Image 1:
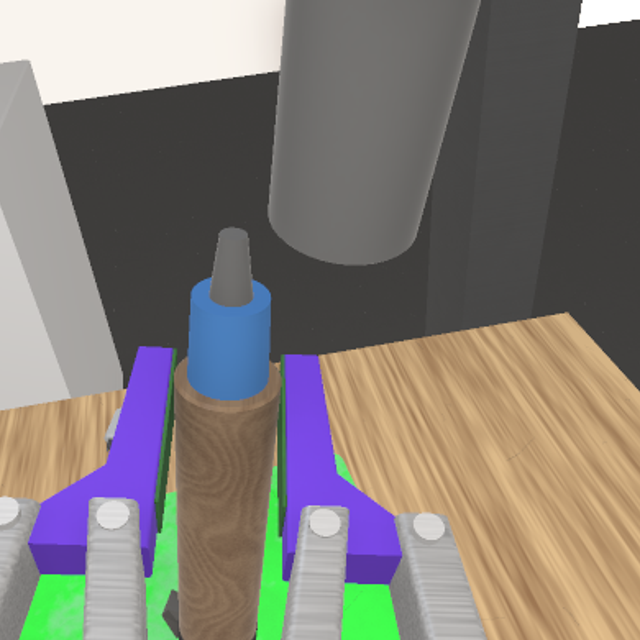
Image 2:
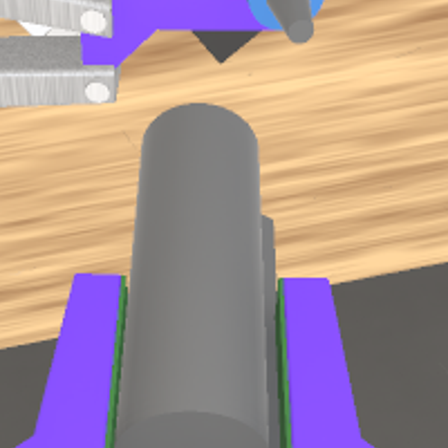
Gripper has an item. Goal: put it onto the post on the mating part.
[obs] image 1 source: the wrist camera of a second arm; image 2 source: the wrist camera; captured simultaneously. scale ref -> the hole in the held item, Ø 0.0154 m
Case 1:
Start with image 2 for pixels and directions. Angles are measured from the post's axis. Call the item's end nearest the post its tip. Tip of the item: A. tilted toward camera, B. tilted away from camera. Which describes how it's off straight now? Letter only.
B
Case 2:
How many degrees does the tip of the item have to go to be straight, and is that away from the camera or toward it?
3°, toward the camera
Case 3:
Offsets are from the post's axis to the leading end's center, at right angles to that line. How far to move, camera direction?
7.3 mm toward the camera.
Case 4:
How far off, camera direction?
7.3 mm too far from the camera.
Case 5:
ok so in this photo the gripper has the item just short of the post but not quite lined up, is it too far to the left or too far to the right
too far to the left
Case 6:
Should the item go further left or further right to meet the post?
right
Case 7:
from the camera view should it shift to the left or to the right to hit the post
to the right
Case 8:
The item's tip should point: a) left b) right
a
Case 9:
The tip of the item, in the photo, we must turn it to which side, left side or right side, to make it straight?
left
